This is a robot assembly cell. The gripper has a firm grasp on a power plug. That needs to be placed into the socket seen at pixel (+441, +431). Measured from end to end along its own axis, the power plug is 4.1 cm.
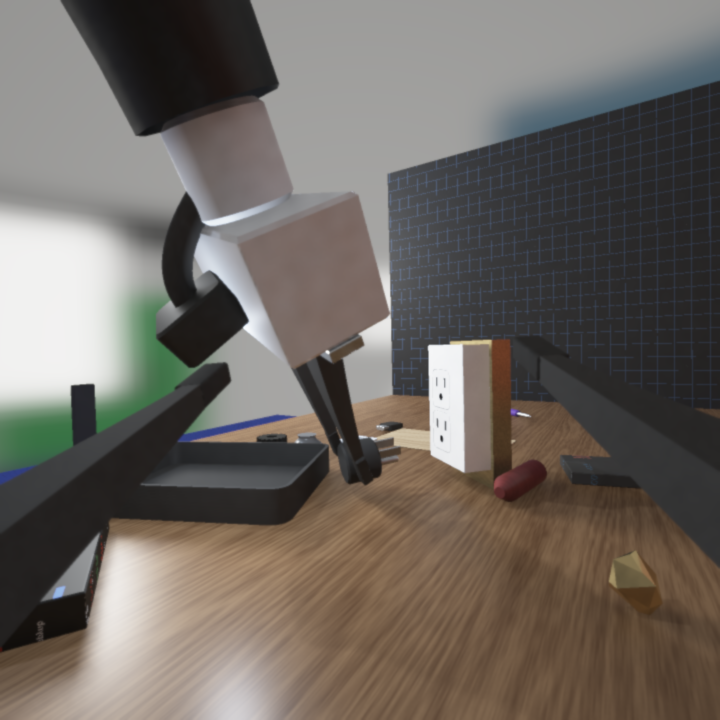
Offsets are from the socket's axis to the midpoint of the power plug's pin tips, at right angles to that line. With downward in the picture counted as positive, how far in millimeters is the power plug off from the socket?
+12 mm

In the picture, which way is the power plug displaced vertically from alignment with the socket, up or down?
Down

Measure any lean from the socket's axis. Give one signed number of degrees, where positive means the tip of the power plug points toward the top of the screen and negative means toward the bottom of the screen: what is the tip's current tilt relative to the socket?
7

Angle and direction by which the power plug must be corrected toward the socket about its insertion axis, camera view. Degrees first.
17° counterclockwise
